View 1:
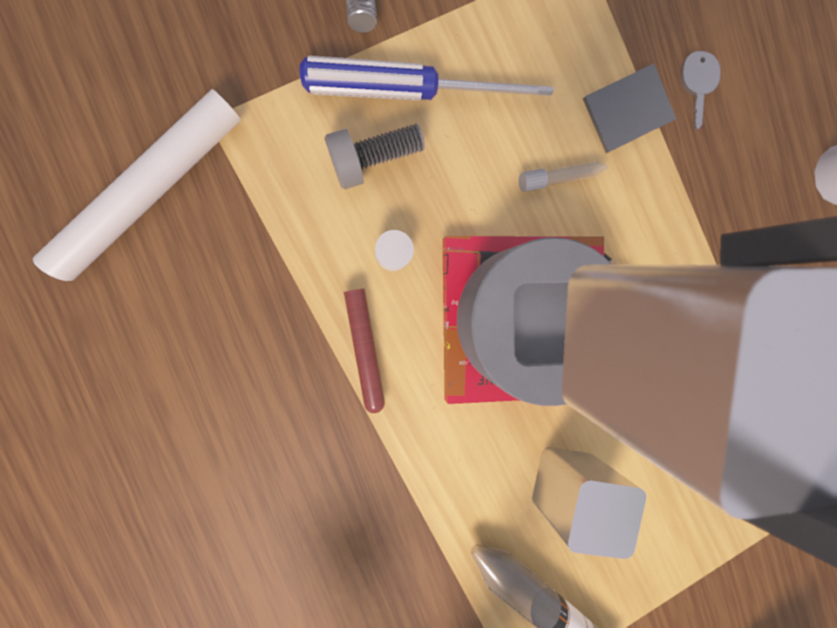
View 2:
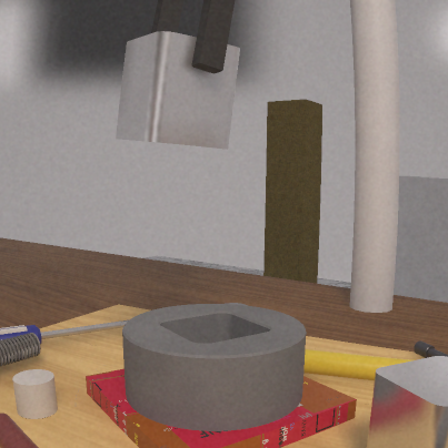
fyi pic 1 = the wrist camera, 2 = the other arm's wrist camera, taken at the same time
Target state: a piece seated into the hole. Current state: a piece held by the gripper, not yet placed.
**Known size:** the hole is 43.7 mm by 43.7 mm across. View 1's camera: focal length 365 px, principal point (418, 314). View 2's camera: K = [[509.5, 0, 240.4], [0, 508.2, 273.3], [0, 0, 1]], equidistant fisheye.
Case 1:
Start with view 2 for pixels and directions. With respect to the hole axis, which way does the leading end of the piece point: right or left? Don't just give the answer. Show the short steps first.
Leading end at (170, 143)
30 mm back along its center line: (177, 79)
If it were straight, that would be at (171, 79)
The difference has a component of 6.1 px right
At about 2.18 px/mm, that's 6.1 / 2.18 = 2.8 mm
Its tail end leans asin(2.8 / 30) = 5° that way, so its leading end points left
Answer: Left

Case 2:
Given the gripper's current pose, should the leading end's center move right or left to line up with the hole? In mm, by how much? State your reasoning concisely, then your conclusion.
Leading end at (170, 143), hole at (214, 325)
Gap along the axis ≈ 88.7 mm
Pushed straight in, it lands at (170, 331)
Its miss has a component of 43.4 px left
Scale that way ≈ 2.04 px/mm
Offset = 43.4 / 2.04 = 21.3 mm
Answer: Right, 21.3 mm

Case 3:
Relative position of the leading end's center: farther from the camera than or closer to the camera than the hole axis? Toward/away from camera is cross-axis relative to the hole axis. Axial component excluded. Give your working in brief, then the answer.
View 2: leading end at (170, 143), hole at (214, 325)
View 1: leading end at (630, 336), hole at (554, 323)
Let g be the gap along the axis, d the offset away from view 2's camera, and s the offset to the right in view 2
s ≈ -21.3 mm
In view 2 it looks 82.3 mm out along the axis: 0.96 g + 0.28 d + 0.01 s = 82.3
In view 1 it looks 0.7 mm across the axis (down is positive): -0.93 d + 0.37 s = 0.7
Solving: g = 88.6 mm, d = -9.2 mm
Answer: Closer

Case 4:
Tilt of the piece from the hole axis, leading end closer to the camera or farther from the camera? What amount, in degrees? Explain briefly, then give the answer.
If it were straight, the piece would be seen about 94° from end-on
It's seen about 90° from end-on
Its tail end leans 94 - 90 = 4° closer to the camera, so its leading end points farther from the camera
Answer: Farther, 4°
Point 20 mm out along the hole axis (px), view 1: (574, 326)
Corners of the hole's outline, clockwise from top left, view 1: (515, 283), (592, 282), (591, 362), (515, 365)
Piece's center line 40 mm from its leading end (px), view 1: (791, 382)
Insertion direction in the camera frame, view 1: [-0.13, -0.04, 0.99]
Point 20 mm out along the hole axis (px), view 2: (214, 286)
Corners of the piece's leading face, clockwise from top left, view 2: (111, 138), (148, 141), (187, 145), (233, 150)
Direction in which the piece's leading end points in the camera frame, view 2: [-0.12, 0.96, 0.24]
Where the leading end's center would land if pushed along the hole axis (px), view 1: (513, 319)
